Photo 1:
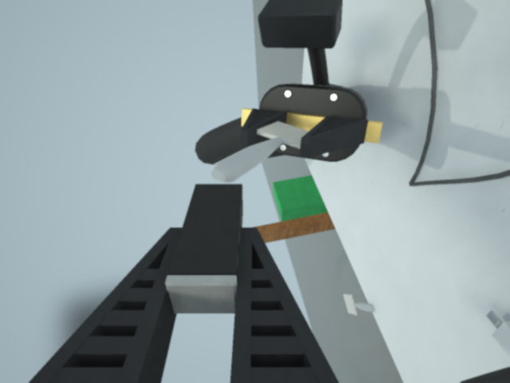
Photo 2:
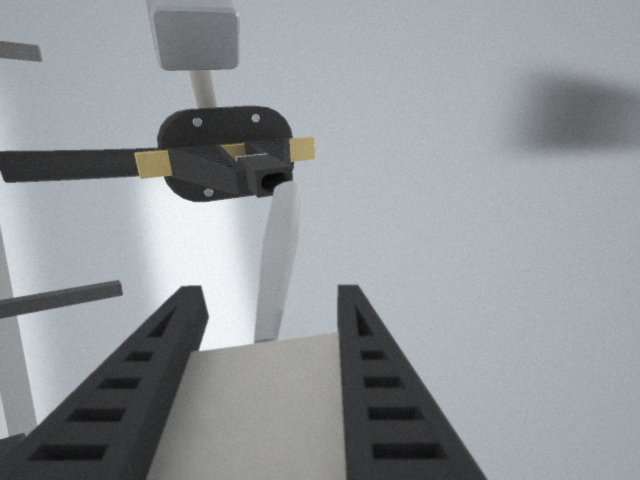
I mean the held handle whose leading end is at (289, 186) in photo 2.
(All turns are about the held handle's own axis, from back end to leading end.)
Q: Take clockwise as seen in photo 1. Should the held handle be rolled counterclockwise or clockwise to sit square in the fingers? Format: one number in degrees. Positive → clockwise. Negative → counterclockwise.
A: -11
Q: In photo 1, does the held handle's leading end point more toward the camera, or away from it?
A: Toward
